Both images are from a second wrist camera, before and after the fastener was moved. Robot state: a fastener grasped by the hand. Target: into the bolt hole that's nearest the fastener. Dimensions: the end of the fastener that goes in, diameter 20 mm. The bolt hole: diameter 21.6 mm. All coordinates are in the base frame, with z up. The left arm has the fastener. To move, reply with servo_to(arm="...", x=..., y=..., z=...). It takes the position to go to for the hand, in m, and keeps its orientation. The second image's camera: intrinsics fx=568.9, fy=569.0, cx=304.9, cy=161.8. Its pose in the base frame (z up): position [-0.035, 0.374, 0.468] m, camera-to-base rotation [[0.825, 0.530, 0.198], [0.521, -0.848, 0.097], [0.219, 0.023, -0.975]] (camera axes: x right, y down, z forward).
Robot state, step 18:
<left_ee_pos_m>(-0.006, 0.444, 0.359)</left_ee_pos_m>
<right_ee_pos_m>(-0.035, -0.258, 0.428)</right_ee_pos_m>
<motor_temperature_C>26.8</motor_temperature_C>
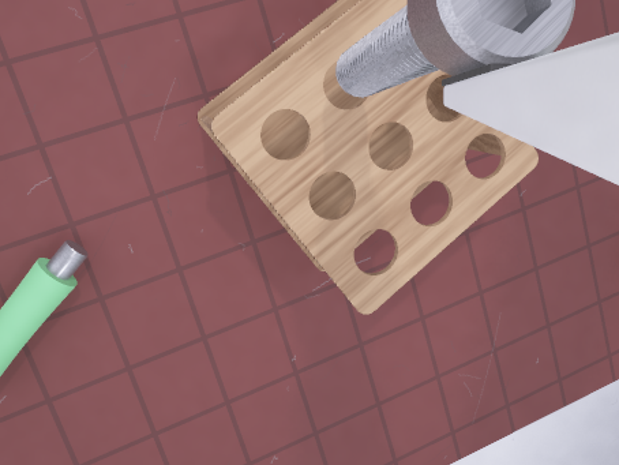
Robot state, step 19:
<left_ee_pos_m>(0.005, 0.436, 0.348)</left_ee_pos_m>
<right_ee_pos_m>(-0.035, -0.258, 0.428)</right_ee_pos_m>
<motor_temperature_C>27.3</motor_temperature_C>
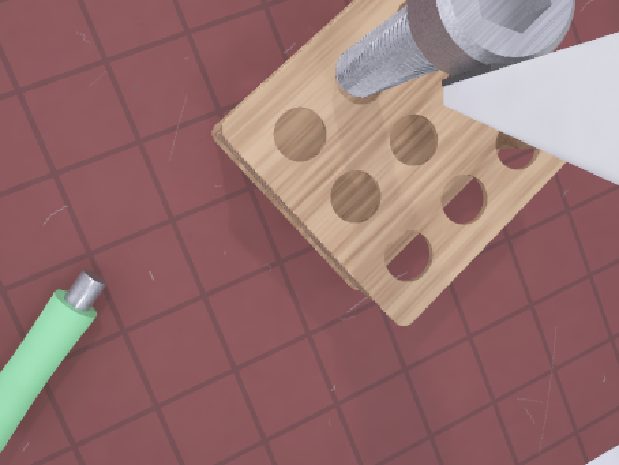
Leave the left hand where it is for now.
servo_to(arm="left", x=0.005, y=0.436, z=0.348)

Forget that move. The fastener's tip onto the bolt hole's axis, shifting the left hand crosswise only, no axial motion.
servo_to(arm="left", x=0.009, y=0.438, z=0.348)

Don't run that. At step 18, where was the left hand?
(-0.006, 0.444, 0.359)
